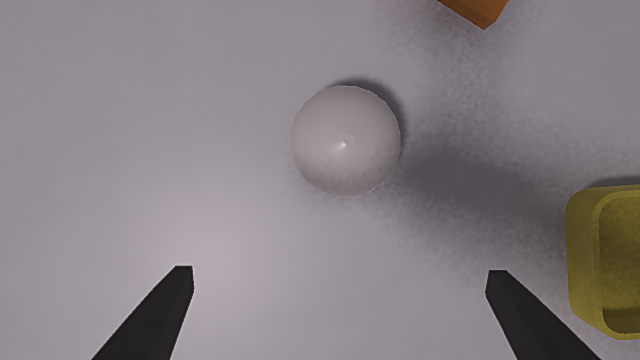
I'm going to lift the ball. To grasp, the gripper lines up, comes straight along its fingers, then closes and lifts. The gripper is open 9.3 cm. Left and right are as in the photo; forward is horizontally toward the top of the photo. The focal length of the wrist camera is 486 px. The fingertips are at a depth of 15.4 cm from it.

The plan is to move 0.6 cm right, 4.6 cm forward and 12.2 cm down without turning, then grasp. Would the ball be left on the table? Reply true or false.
false

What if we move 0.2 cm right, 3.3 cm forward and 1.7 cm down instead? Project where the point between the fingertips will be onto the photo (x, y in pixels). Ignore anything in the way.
(345, 172)

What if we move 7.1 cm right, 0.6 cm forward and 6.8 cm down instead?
(486, 228)
